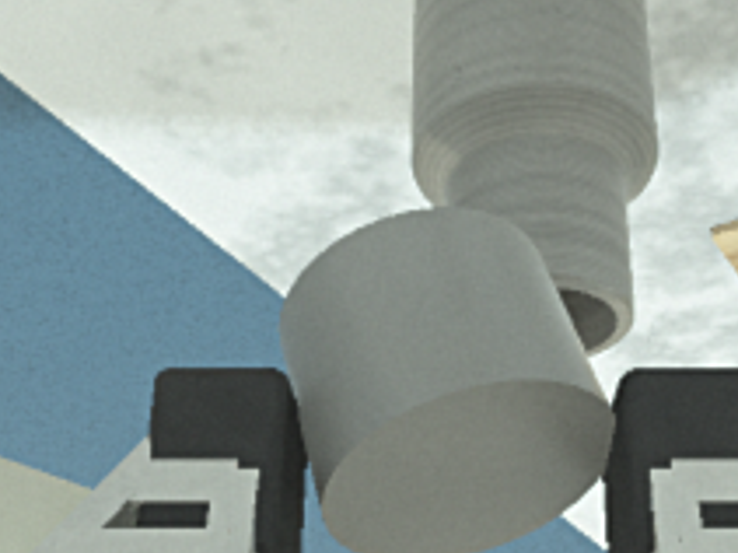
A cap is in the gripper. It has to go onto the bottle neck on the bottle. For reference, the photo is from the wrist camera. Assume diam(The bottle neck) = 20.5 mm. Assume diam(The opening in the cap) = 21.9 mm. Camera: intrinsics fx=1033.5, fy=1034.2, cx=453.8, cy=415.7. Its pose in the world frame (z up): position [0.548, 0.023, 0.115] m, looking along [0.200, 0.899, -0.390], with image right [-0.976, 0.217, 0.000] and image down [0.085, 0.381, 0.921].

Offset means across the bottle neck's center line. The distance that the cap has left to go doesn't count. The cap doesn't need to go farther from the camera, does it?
Yes, it does.
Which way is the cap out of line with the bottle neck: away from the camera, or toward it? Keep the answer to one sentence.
It is out of line toward the camera.
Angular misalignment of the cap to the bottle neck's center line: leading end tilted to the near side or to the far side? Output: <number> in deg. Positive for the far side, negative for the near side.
+12.7
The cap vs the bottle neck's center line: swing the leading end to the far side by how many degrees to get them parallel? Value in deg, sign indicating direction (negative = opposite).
-12.7
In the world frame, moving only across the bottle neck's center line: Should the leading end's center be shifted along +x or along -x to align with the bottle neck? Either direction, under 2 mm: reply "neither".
-x
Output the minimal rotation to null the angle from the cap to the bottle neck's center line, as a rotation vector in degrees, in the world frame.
[-9, 18, 0]
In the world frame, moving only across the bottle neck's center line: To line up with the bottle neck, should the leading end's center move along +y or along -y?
+y
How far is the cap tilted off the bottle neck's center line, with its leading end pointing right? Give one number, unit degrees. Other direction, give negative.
-16.3
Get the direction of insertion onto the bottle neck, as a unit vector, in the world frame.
[0.00, 0.00, -1.00]
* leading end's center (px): (414, 310)
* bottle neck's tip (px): (540, 326)
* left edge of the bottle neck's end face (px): (449, 327)
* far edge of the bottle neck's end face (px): (536, 366)
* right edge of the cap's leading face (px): (543, 280)
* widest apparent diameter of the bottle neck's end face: 182 px
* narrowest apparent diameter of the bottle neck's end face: 85 px
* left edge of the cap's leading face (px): (280, 341)
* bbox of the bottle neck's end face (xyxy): [449, 280, 631, 366]
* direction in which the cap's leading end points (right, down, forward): [-0.27, -0.78, 0.57]
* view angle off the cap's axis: 49.2 degrees
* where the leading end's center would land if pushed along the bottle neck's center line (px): (415, 250)
